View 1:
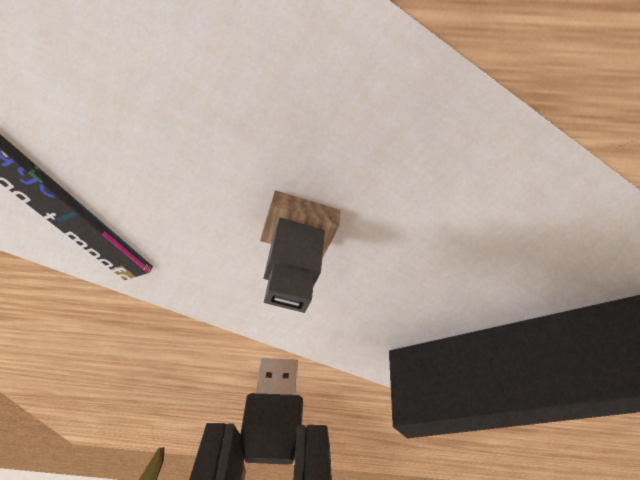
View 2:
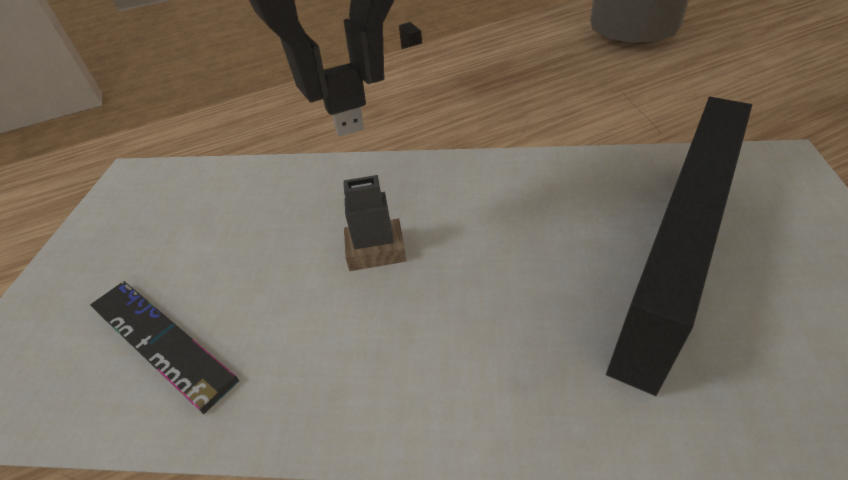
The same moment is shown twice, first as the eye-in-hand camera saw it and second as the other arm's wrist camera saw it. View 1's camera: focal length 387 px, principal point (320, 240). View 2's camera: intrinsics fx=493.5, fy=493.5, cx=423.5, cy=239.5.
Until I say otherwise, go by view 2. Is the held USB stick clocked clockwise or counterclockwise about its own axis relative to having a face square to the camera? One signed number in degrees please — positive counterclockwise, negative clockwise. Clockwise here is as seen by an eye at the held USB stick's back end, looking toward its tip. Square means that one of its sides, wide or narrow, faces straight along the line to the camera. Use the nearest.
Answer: 15

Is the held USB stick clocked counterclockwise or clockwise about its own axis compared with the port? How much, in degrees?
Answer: counterclockwise, 17 degrees

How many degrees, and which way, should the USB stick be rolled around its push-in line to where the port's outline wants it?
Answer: 17° clockwise.

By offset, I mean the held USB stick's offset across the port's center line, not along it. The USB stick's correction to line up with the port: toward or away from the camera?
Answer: Toward

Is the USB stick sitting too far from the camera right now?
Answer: Yes

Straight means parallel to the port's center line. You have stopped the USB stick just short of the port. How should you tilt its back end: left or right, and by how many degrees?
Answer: Left, 2°

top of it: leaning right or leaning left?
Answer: right
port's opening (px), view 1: (287, 302)
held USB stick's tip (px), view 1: (279, 361)
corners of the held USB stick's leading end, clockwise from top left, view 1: (260, 357), (297, 359), (298, 365), (262, 363)
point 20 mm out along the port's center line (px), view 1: (279, 350)
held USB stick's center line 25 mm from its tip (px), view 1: (270, 444)
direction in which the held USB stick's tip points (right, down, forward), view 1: [0.04, -0.73, 0.69]
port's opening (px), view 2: (361, 183)
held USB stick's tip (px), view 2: (350, 130)
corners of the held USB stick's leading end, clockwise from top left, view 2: (335, 132), (360, 124), (364, 129), (338, 137)
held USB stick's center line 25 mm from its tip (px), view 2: (340, 78)
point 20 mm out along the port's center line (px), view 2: (353, 148)
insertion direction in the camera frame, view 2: [0.08, 0.70, 0.71]
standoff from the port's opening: 26.3 mm
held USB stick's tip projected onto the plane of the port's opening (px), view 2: (360, 177)
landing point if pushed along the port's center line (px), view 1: (290, 295)
